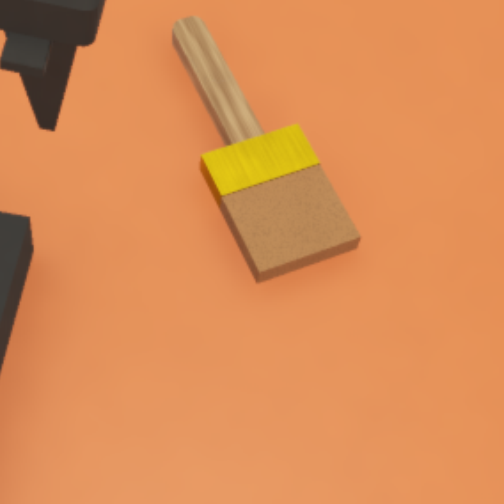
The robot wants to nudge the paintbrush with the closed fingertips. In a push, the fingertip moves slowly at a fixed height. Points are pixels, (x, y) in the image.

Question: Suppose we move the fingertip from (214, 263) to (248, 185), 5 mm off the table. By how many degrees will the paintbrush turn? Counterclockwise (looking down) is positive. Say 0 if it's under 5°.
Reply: 11
